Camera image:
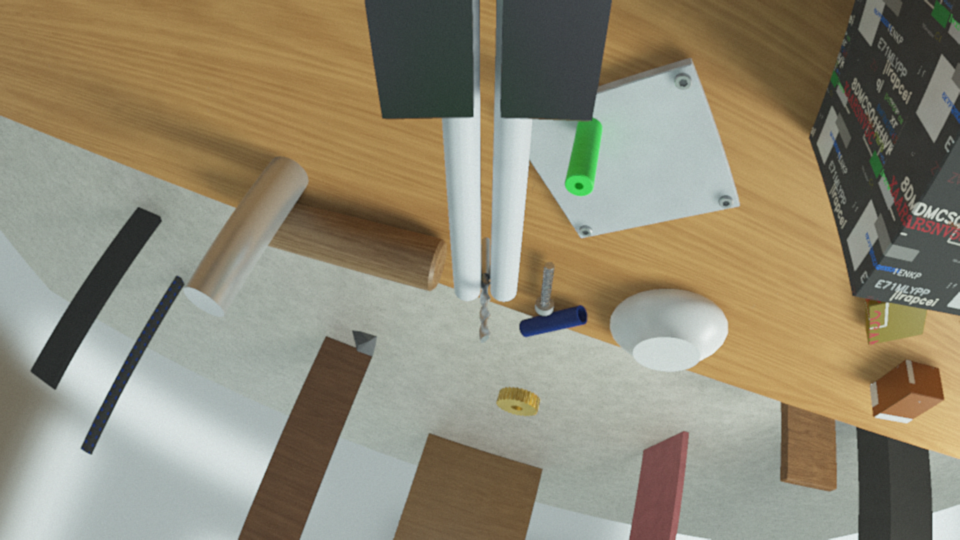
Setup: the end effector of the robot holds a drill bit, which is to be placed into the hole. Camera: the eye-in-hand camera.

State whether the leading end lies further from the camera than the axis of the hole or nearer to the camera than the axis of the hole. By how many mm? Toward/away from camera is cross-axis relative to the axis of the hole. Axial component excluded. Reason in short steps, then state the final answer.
Leading end at (485, 240), hole at (578, 186)
Gap along the axis ≈ 23.7 mm
Pushed straight in, it lands at (501, 194)
Its miss has a component of 28.6 px further from the camera
Scale that way ≈ 1.94 px/mm
Offset = 28.6 / 1.94 = 14.7 mm
Answer: 14.7 mm further

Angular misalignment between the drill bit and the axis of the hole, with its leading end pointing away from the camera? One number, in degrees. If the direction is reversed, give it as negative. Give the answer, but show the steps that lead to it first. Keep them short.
If it were straight, the drill bit would be seen about 52° from end-on
It's seen about 29° from end-on
Its back end leans 52 - 29 = 23° nearer to the camera, so its leading end points further from the camera
Answer: 23

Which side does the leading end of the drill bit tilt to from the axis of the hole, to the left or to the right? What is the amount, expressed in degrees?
11° left
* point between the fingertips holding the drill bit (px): (485, 284)
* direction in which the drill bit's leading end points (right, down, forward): [0.02, -0.53, 0.85]
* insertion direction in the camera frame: [0.26, -0.78, 0.57]
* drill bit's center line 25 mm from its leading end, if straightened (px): (465, 299)
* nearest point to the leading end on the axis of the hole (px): (569, 235)
